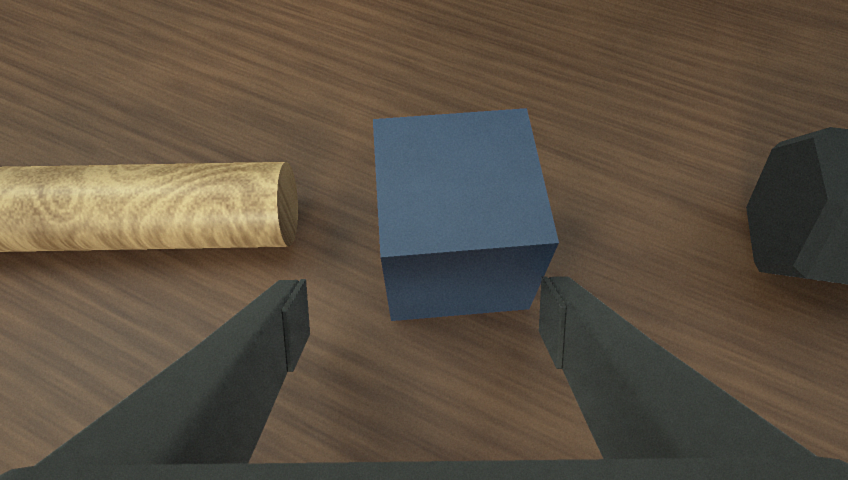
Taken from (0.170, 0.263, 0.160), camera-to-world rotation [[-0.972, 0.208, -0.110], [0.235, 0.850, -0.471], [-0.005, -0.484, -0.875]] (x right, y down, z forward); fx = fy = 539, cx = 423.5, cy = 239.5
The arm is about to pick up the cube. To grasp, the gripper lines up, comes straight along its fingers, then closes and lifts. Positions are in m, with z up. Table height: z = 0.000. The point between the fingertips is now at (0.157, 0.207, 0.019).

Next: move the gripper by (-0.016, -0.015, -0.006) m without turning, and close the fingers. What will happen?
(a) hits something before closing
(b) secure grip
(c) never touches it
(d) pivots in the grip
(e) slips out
b

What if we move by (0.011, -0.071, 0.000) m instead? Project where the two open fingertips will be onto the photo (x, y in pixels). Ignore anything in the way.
(247, 124) and (438, 122)

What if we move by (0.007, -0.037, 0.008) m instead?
(261, 188) and (479, 185)

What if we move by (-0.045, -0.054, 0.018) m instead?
(419, 93) and (630, 91)
